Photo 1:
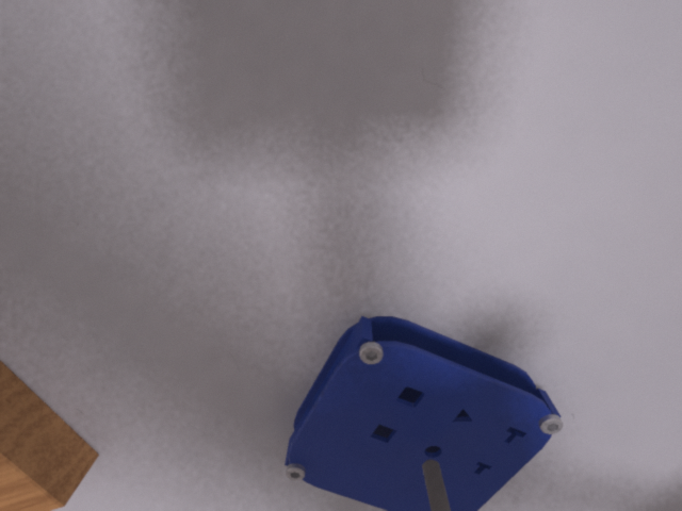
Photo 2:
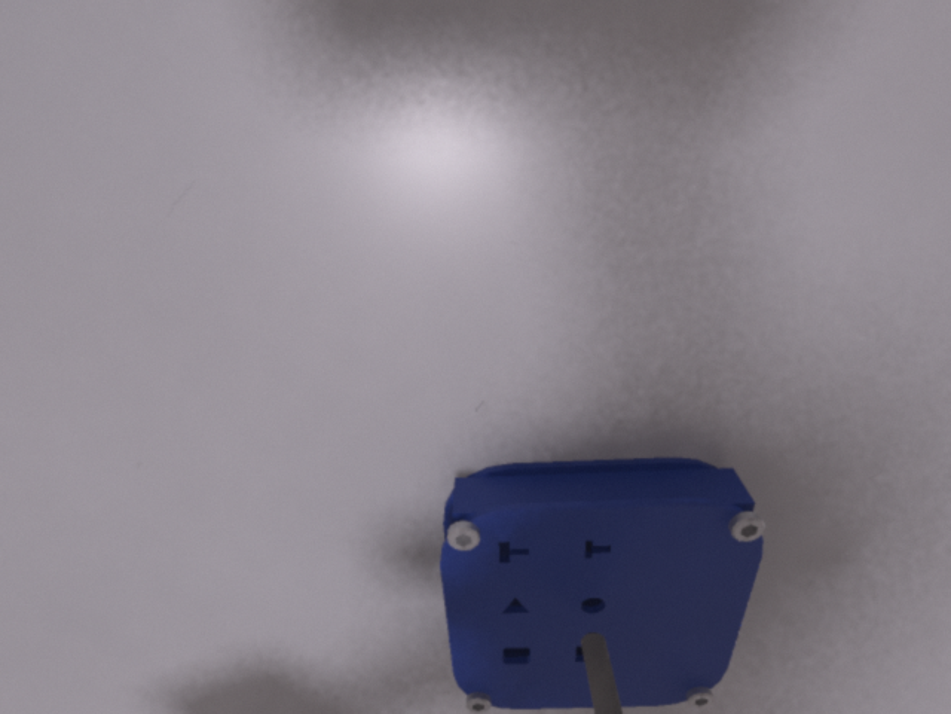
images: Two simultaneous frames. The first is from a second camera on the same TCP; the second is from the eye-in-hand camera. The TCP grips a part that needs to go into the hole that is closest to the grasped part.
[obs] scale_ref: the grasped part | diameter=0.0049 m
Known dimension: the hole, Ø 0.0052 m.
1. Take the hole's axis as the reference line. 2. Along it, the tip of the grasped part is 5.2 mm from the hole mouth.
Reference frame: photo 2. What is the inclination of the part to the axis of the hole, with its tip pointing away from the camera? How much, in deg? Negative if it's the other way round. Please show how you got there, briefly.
If it were straight, the part would be seen about 58° from end-on
It's seen about 55° from end-on
Its back end leans 58 - 55 = 3° toward the camera, so its tip points away from the camera
So: 3
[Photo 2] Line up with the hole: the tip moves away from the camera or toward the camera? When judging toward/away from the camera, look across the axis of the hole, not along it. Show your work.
Photo 2: tip at (592, 637), hole at (593, 605)
Photo 1: tip at (430, 462), hole at (433, 451)
Let g be the gap along the axis, d the offset away from photo 2's camera, and s the offset to the right in photo 2
s ≈ -1.4 mm
In photo 2 it looks 5.7 mm out along the axis: 0.82 g + 0.57 d = 5.7
In photo 1 it looks -1.5 mm across the axis (right is positive): -0.88 d - 0.47 s = -1.5
Solving: g = 5.2 mm, d = 2.5 mm
So: Toward
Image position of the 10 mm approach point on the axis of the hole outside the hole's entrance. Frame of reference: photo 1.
(439, 483)
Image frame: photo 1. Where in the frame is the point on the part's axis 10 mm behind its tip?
(438, 497)
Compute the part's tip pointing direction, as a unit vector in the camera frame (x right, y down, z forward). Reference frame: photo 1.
[0.00, -0.45, 0.89]
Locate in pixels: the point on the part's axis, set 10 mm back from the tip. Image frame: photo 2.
(602, 685)
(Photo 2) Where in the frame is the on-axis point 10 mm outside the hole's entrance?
(602, 651)
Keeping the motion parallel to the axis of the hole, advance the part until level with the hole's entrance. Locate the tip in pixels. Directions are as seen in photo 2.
(587, 613)
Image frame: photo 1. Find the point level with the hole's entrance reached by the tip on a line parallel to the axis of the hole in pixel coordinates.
(427, 447)
